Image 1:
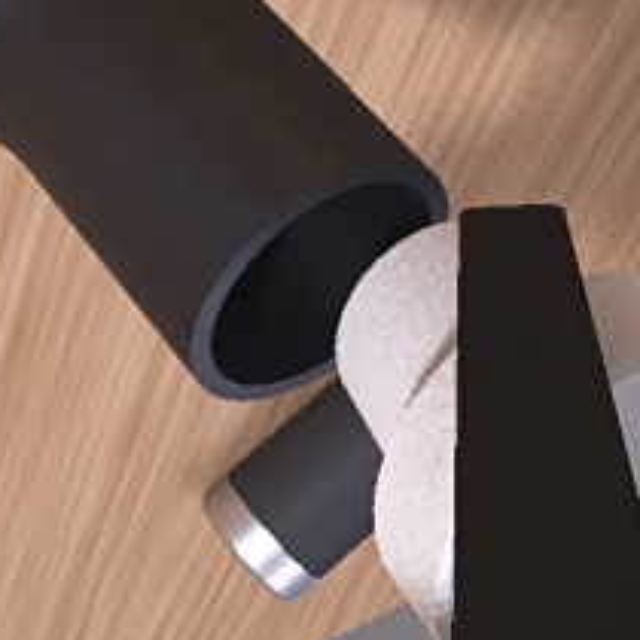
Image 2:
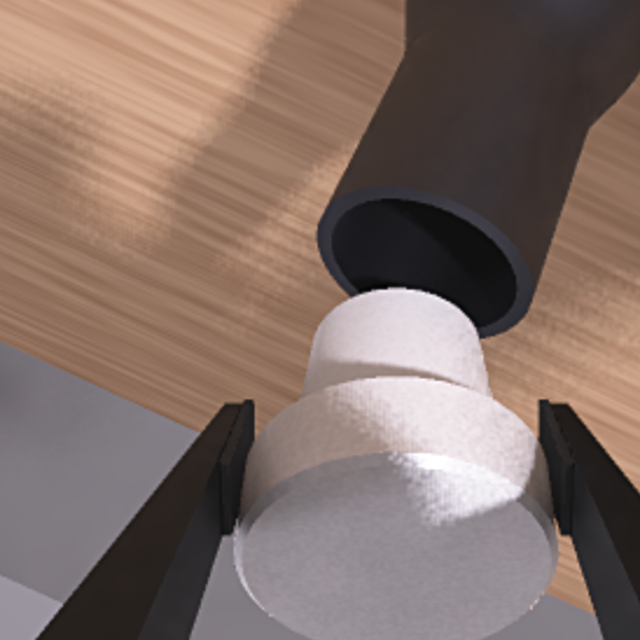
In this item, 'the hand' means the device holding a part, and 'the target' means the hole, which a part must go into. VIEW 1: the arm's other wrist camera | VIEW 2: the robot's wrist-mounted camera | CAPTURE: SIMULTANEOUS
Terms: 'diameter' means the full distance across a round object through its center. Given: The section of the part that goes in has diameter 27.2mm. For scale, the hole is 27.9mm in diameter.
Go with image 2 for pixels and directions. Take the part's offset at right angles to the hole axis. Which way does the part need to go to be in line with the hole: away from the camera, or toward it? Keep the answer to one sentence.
It needs to go toward the camera.
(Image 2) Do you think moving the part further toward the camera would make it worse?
No
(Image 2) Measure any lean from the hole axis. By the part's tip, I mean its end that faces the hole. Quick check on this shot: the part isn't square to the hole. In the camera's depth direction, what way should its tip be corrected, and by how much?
Toward the camera, 16.7°
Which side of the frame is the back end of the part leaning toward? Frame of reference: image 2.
Right
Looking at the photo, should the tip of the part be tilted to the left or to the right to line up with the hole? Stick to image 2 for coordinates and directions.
To the right.
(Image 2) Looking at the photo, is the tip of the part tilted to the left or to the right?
To the left.
